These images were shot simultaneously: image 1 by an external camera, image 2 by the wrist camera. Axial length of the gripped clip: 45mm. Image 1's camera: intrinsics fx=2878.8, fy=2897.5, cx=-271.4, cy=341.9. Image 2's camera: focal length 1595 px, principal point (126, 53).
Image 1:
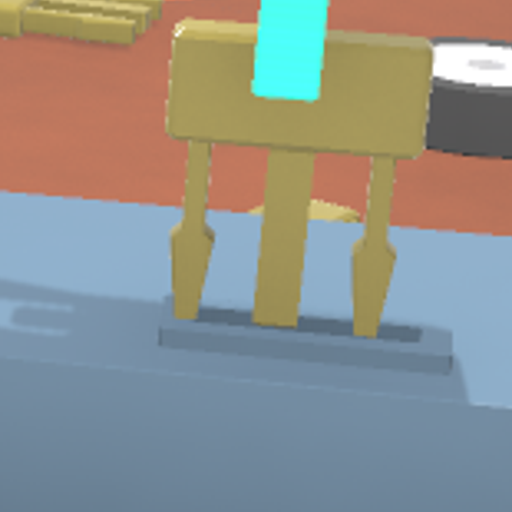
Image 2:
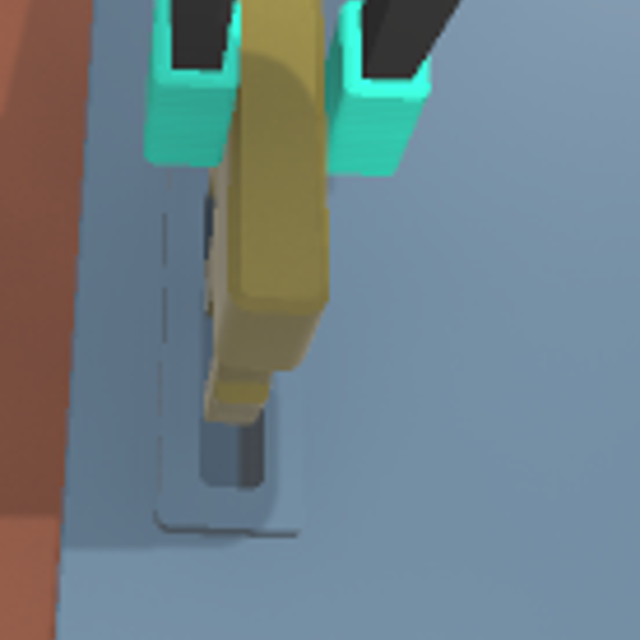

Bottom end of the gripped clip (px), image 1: (274, 321)
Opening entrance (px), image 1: (305, 324)
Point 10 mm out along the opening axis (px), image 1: (312, 261)
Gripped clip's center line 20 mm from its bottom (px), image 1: (287, 194)
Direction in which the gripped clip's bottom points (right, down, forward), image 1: [-0.03, 0.93, 0.36]
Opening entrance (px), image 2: (233, 332)
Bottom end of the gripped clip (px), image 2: (230, 292)
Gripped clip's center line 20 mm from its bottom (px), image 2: (249, 221)
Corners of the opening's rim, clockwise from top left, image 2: (204, 189), (263, 192), (264, 489), (199, 486)
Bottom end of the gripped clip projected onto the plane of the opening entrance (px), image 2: (230, 293)
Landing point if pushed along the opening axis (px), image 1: (274, 322)

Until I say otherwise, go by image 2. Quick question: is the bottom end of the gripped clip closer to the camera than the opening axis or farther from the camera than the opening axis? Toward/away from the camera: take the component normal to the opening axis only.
Farther

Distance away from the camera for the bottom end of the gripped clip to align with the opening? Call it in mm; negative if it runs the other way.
-4

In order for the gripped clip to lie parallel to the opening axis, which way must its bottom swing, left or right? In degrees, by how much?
0°

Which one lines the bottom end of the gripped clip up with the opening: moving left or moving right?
Right

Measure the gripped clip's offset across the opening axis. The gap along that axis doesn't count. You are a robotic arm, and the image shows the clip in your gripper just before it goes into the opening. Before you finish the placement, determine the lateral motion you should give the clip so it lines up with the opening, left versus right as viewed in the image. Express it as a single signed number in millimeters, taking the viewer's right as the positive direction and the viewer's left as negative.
+1 mm

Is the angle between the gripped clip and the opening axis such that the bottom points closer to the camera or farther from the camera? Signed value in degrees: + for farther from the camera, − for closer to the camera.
0

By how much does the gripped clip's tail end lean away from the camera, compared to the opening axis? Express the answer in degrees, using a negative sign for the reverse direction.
0
